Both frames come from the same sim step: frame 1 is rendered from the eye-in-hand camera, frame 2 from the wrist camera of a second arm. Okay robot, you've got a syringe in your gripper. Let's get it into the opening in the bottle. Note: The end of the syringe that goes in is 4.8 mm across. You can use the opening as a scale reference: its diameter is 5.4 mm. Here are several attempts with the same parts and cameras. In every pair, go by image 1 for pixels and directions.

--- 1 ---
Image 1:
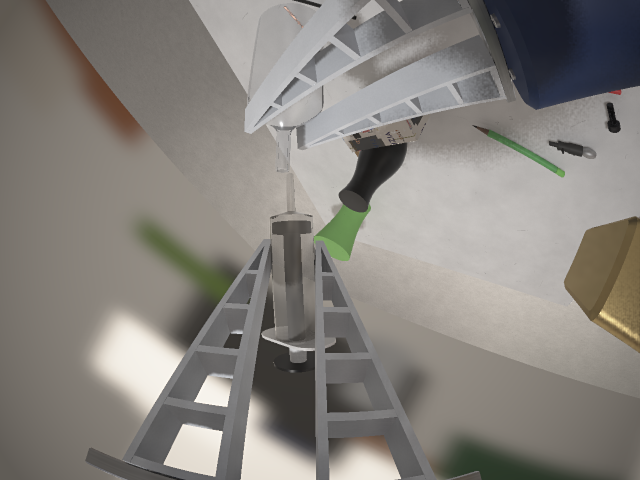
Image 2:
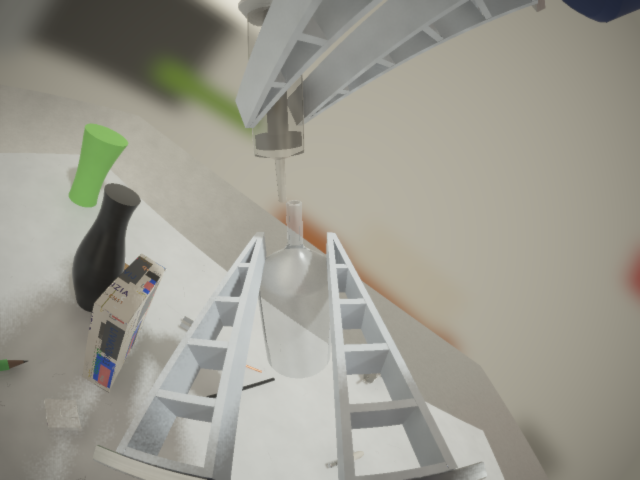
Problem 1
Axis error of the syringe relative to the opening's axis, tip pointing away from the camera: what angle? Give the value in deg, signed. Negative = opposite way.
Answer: -1

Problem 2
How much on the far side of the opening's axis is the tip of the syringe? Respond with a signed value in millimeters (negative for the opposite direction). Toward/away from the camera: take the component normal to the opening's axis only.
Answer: 3.9

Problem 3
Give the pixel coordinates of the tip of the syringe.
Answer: (290, 174)

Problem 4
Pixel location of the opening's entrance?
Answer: (282, 170)

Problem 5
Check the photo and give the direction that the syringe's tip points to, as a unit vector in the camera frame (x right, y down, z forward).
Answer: [-0.04, -1.00, 0.03]

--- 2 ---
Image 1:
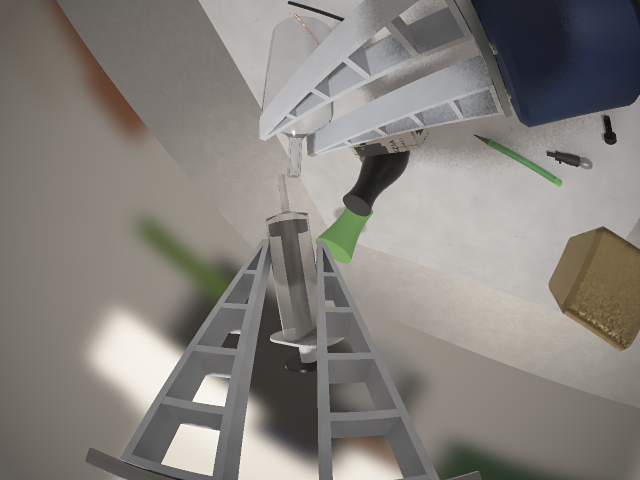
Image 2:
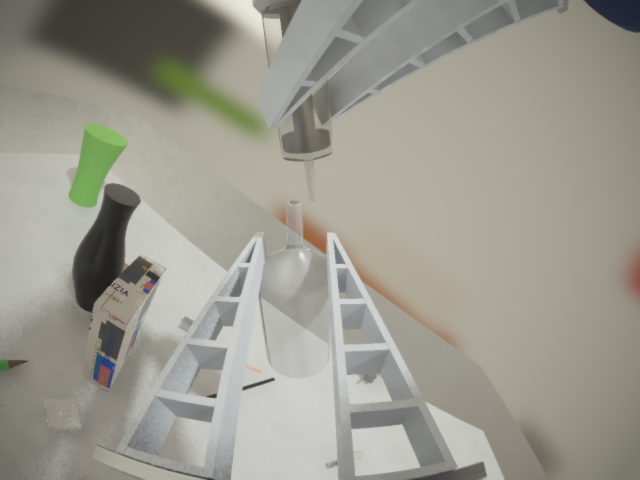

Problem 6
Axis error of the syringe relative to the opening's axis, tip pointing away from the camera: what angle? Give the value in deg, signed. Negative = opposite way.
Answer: 1

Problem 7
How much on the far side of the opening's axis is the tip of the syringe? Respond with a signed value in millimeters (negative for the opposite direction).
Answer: -5.8

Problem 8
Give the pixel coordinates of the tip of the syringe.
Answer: (280, 175)

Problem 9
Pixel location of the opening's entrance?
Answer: (293, 176)

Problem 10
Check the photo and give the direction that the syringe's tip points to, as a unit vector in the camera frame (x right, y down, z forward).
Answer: [-0.15, -0.99, 0.06]

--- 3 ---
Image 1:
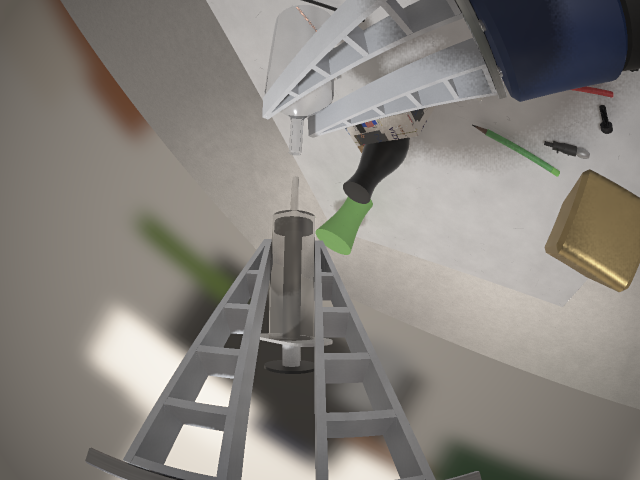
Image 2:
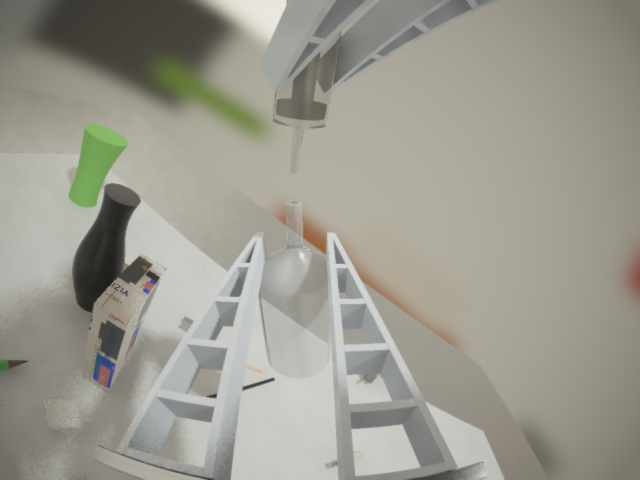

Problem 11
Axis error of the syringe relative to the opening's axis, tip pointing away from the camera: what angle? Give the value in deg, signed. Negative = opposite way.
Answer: 10

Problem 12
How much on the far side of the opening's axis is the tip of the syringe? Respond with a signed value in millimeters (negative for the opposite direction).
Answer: -1.4

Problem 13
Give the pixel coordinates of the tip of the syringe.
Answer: (295, 177)

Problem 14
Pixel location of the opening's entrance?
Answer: (295, 153)

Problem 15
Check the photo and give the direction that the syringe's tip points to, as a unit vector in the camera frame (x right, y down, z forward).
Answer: [0.01, -0.97, 0.23]

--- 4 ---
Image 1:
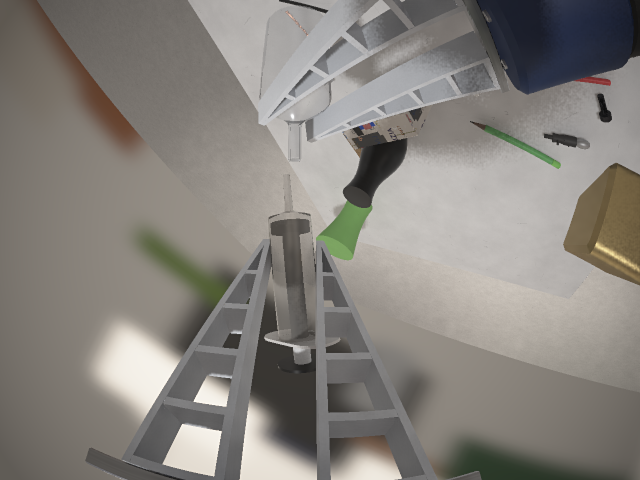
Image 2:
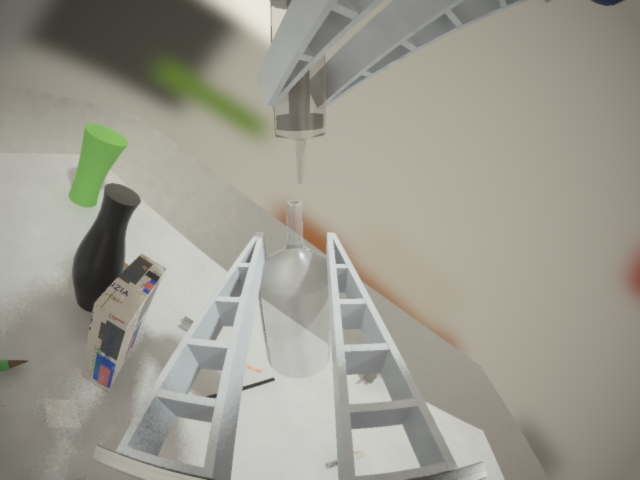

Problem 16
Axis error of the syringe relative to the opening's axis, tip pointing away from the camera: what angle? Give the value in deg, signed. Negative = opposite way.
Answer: 2

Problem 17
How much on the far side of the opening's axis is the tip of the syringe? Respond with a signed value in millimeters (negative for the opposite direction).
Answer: -0.1

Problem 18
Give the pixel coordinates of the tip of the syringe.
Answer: (286, 175)

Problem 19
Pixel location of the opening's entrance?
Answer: (294, 160)

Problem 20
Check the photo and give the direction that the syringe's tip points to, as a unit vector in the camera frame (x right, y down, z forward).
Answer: [-0.09, -0.99, 0.09]

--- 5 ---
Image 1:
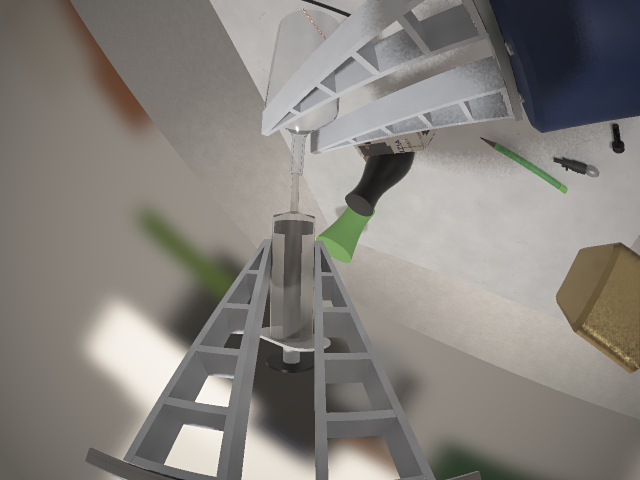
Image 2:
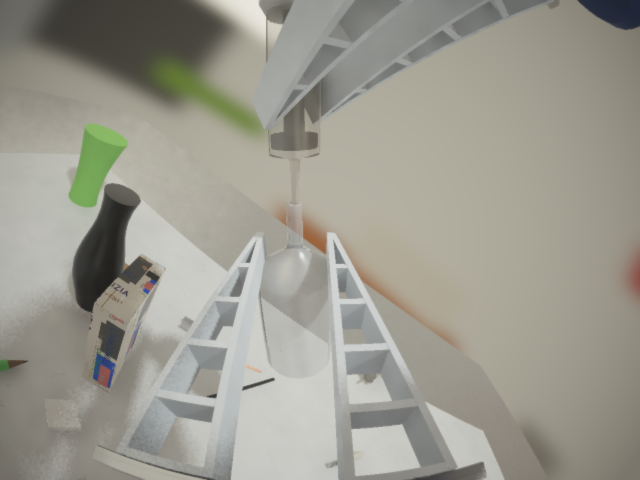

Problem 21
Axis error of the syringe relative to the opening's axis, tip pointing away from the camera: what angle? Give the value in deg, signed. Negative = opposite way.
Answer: 1

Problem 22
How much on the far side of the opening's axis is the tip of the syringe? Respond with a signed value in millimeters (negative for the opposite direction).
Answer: -1.3

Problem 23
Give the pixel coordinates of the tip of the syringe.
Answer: (295, 174)

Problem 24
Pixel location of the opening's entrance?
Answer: (295, 174)

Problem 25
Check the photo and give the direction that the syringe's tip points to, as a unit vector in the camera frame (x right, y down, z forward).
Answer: [0.02, -1.00, 0.05]

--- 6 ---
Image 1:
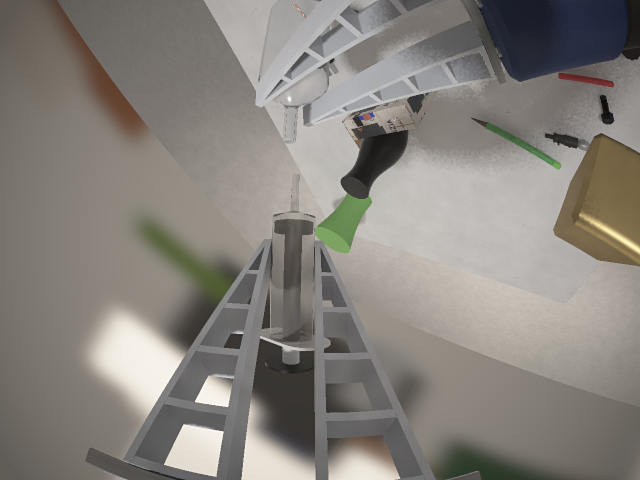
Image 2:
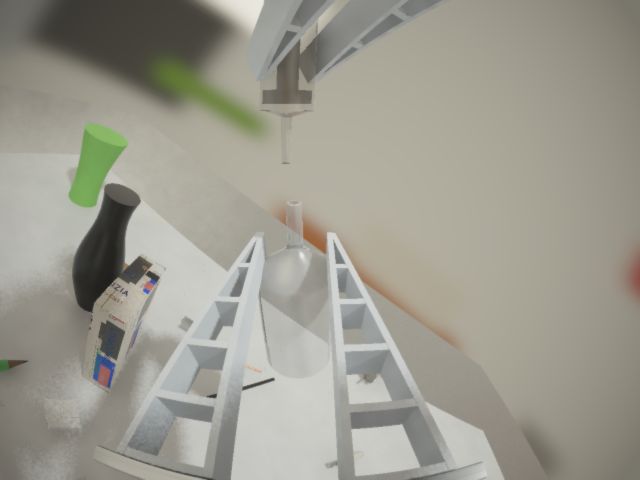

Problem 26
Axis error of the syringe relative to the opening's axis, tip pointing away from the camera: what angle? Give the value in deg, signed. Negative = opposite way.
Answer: 2

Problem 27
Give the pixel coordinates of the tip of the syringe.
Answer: (296, 174)

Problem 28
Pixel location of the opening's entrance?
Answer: (289, 141)

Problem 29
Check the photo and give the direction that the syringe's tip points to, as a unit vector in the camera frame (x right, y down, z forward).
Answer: [0.02, -1.00, 0.09]
